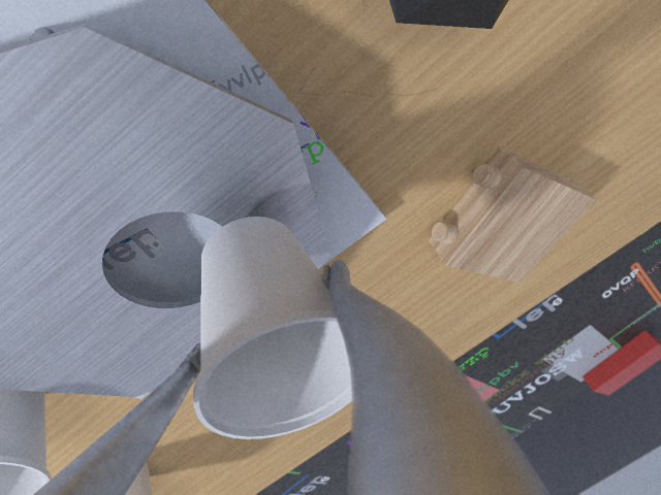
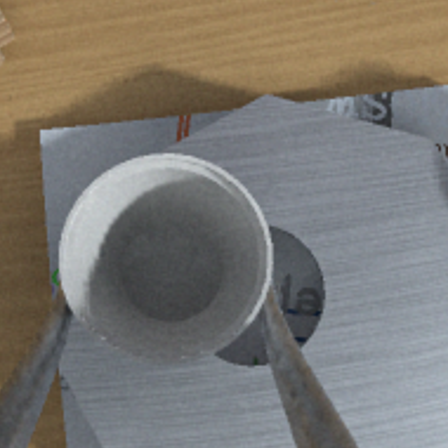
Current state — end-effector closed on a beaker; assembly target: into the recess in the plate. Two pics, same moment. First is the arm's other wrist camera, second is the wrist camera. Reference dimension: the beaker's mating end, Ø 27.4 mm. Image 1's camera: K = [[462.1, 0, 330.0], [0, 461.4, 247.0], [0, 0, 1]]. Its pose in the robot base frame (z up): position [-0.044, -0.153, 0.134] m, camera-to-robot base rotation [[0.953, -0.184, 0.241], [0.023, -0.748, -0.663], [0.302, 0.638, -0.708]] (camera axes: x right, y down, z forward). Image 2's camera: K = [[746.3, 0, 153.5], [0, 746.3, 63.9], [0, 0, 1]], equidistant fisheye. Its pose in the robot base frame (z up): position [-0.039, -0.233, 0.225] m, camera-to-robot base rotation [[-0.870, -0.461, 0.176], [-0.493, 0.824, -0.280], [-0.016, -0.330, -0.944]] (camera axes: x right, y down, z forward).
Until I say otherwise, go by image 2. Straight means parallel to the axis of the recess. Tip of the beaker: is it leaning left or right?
Right.

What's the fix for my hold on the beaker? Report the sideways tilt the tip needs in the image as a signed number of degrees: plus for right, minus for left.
-2°

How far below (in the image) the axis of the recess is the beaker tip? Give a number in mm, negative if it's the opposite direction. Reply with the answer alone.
-6.0

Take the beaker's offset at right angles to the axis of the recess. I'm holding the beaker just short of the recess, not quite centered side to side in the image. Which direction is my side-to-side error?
Leftward.

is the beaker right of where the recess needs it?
no
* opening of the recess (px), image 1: [173, 264]
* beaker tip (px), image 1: [250, 255]
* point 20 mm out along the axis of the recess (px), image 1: [178, 313]
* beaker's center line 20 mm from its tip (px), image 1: [266, 304]
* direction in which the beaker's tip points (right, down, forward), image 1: [-0.33, -0.62, 0.71]
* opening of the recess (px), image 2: [254, 294]
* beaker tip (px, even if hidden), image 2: [171, 271]
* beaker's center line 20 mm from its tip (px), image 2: [169, 266]
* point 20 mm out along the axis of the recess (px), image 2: [263, 292]
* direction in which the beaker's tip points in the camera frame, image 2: [0.05, 0.33, 0.94]
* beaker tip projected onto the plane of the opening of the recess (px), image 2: [171, 273]
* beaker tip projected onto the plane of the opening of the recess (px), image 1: [244, 236]

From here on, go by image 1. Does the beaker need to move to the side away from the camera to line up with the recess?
Yes

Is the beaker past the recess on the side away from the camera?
No
